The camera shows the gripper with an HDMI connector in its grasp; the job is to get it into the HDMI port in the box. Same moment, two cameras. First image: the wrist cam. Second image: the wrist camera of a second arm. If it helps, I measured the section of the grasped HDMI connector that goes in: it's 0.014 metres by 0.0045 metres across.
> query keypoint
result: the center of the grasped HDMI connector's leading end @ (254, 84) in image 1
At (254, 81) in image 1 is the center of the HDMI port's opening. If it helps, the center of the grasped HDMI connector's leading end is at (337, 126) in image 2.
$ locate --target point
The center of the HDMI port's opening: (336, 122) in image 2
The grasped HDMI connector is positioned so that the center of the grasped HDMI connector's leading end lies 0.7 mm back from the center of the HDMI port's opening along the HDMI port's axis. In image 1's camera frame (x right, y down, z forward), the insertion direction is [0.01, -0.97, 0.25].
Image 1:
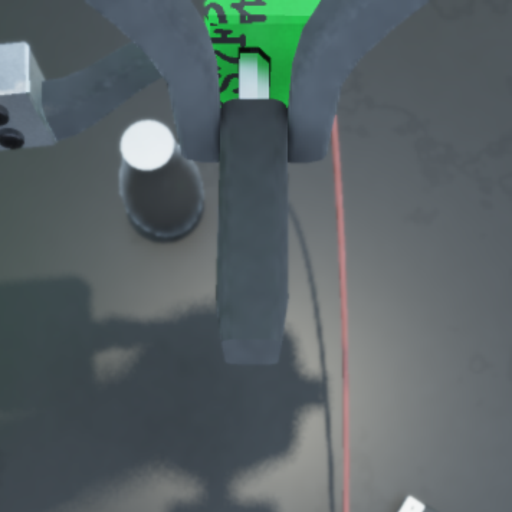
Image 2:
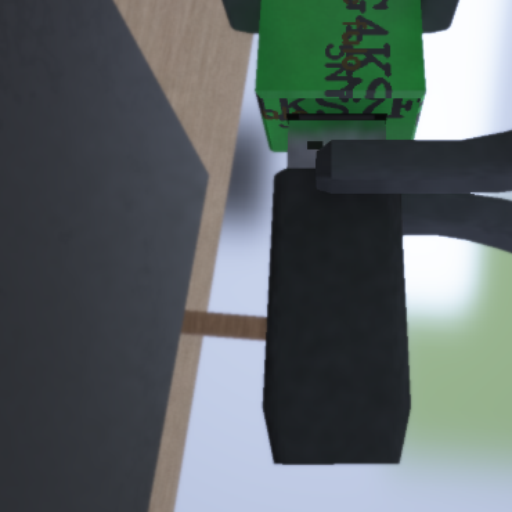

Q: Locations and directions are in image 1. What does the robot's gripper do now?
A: It's lined up and straight, so push it straight in.
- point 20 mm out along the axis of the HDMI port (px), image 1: (253, 191)
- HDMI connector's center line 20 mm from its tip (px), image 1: (253, 195)
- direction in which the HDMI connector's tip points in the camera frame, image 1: [0.01, -0.97, 0.25]
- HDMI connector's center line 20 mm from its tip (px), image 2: (337, 256)
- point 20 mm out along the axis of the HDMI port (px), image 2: (336, 251)
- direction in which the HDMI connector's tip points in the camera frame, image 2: [0.00, -0.92, 0.38]
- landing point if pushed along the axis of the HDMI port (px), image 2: (337, 122)
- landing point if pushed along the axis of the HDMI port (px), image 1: (254, 80)

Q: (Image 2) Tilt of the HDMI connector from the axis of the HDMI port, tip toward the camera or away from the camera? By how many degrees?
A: 0.0 deg
